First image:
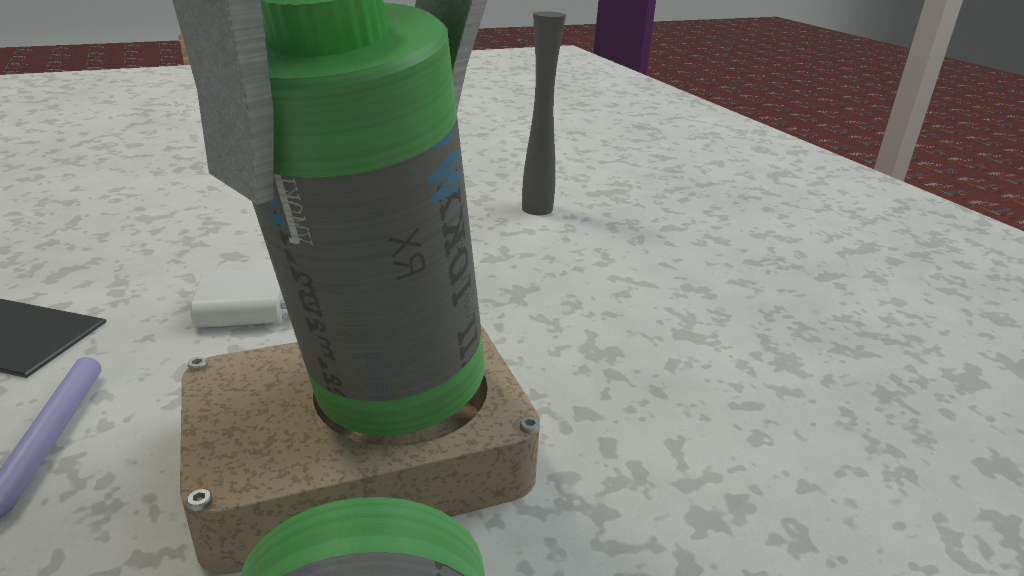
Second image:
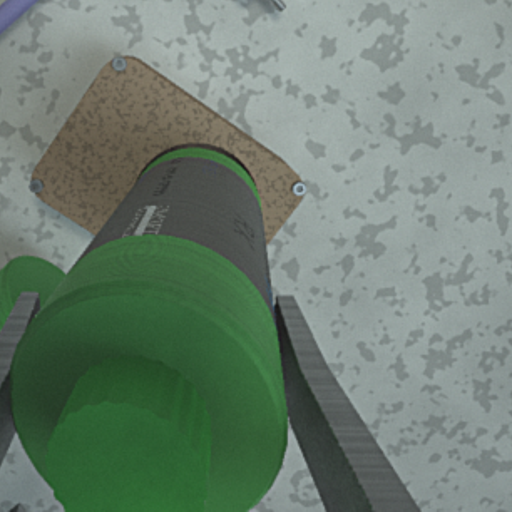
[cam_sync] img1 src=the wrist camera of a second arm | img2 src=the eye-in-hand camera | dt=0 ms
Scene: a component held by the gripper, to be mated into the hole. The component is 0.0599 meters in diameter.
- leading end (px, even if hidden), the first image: [401, 373]
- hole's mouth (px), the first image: [401, 387]
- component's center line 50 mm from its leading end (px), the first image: [376, 258]
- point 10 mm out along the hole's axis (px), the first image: [400, 364]
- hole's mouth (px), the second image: [194, 205]
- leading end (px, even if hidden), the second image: [195, 209]
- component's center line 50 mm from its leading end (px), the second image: [182, 261]
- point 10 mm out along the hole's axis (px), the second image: [196, 213]
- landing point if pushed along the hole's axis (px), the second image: [195, 205]
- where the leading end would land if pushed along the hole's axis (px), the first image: [401, 387]
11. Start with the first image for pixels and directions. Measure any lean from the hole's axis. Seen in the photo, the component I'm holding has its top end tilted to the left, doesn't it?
Yes
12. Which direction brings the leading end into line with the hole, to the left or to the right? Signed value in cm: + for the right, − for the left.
0.00
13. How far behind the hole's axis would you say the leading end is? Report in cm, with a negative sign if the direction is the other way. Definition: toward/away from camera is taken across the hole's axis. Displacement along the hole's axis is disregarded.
0.01
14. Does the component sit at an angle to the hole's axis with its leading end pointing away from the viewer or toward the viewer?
away
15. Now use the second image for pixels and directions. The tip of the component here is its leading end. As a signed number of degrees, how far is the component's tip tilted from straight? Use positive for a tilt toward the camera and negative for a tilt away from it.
-2.1°
